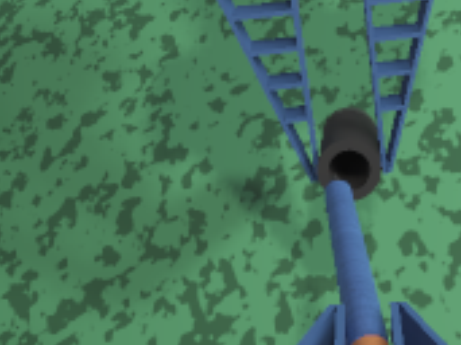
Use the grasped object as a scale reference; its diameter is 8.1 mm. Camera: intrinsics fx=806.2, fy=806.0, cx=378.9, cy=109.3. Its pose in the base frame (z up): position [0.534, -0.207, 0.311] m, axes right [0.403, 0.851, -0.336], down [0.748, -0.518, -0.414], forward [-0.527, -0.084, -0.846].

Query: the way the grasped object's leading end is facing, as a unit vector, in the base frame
[-0.73, -0.06, -0.68]
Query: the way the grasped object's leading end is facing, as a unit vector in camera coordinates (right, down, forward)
[-0.12, -0.24, 0.96]
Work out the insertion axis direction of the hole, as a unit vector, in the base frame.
[-0.69, 0.00, -0.73]
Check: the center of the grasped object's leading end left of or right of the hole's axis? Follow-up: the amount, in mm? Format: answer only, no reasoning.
Left, 4.8 mm
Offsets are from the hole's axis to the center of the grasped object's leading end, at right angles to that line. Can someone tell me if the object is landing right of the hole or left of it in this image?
It's landing left of it.
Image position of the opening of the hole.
[349, 170]
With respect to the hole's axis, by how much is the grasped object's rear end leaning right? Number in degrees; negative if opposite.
+4.9
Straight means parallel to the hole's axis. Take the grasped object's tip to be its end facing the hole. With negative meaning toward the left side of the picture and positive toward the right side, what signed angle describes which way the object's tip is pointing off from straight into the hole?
-4.9°
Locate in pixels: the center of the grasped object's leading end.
[334, 174]
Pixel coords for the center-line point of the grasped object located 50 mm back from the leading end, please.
[346, 235]
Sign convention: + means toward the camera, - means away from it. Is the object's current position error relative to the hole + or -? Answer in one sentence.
The error is +.
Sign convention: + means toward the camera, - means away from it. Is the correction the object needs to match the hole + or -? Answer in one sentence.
The correction is -.
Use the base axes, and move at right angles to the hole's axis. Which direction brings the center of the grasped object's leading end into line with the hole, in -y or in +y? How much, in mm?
+y, 2.8 mm
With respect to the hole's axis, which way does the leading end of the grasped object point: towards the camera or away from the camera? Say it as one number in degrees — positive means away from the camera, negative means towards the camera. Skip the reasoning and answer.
-1.4
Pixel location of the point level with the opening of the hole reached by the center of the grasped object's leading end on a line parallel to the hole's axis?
[335, 163]
